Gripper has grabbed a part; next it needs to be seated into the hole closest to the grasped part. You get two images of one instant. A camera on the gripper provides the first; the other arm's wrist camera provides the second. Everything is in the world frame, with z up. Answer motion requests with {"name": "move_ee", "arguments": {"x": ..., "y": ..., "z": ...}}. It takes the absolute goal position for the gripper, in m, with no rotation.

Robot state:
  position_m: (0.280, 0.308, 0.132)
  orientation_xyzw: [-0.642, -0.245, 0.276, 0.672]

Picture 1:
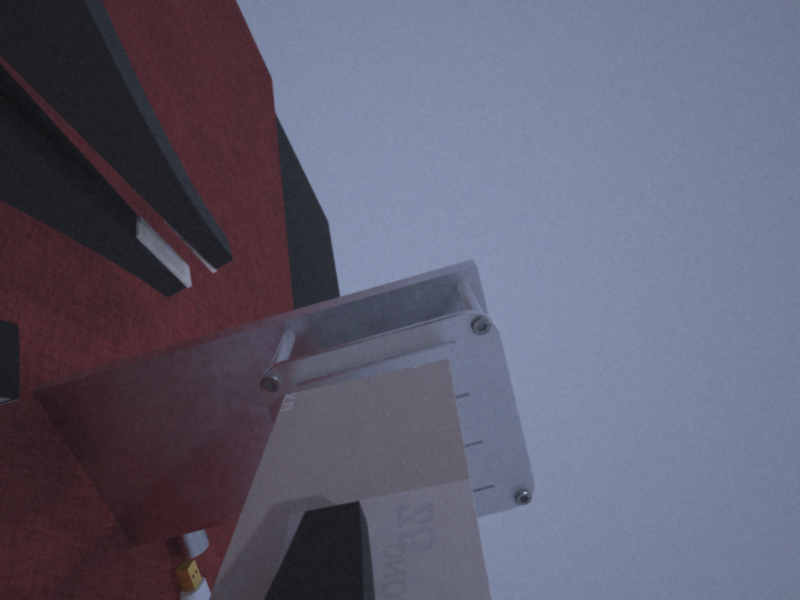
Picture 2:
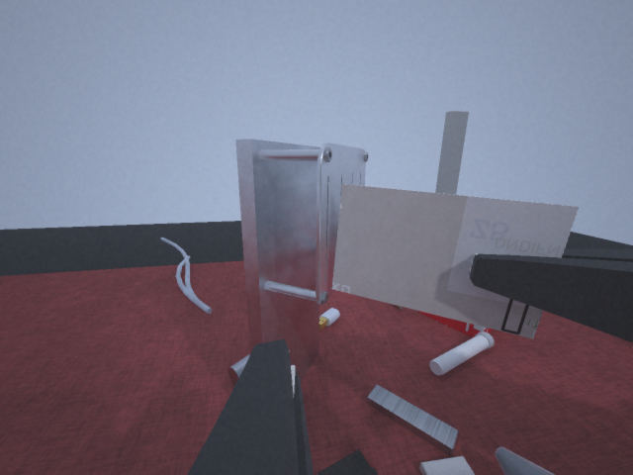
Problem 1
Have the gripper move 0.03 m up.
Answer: {"name": "move_ee", "arguments": {"x": 0.280, "y": 0.308, "z": 0.162}}
